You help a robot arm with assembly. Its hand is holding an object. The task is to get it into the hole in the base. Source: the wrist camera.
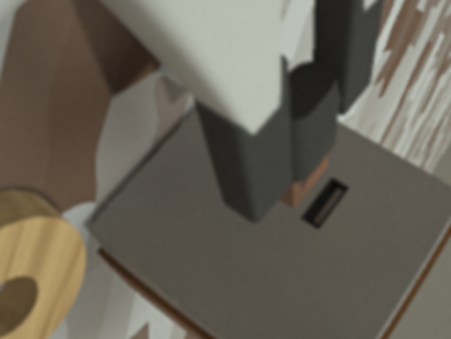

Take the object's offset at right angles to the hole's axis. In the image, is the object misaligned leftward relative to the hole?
Yes
